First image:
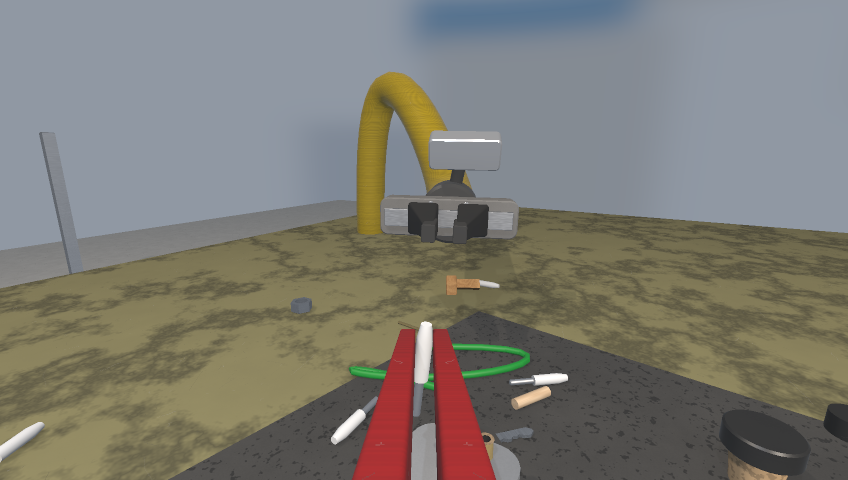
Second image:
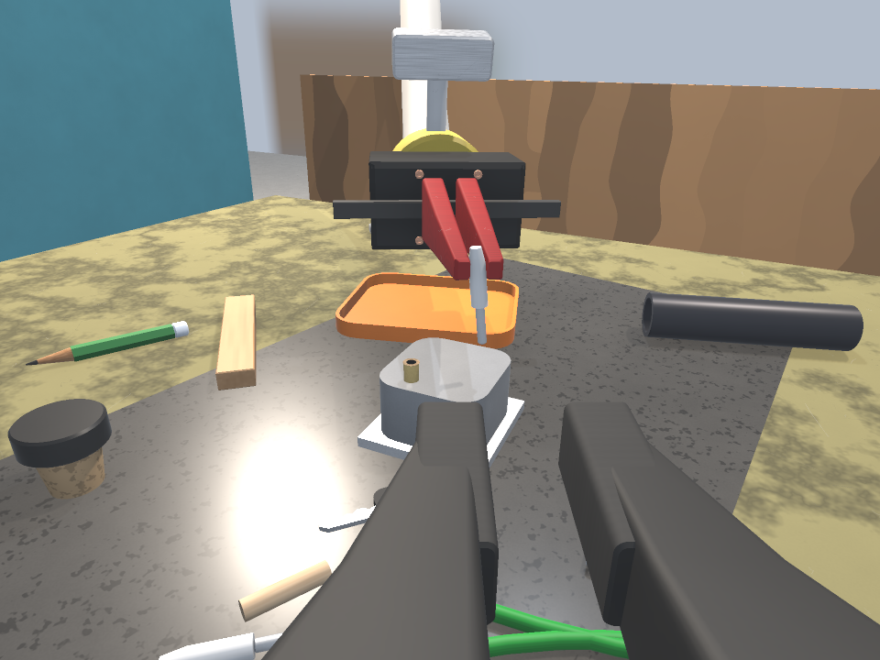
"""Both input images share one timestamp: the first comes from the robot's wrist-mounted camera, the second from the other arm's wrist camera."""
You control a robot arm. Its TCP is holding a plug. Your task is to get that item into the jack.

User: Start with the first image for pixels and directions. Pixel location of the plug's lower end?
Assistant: (415, 414)
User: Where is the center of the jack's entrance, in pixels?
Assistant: (485, 438)
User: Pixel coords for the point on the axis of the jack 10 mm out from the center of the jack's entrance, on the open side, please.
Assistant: (486, 419)
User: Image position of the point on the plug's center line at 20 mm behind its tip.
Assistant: (420, 374)
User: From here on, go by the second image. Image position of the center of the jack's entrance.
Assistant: (411, 362)
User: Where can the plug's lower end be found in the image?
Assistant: (482, 343)
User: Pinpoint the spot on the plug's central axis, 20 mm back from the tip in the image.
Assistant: (479, 301)
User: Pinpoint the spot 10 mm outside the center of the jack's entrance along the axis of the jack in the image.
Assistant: (411, 341)
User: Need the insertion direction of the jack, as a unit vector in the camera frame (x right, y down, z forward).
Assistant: [-0.02, 0.91, 0.41]
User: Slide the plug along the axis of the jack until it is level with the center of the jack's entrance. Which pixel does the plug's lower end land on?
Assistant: (481, 363)
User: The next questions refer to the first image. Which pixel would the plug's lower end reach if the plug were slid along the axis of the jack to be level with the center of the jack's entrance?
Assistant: (415, 434)
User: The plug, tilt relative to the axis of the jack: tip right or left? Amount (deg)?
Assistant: 6° left
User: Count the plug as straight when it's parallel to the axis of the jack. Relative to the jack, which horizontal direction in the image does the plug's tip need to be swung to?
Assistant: Right
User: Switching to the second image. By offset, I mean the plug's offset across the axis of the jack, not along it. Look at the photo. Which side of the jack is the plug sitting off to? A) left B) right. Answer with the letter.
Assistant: B
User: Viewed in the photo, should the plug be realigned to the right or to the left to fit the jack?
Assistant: Left
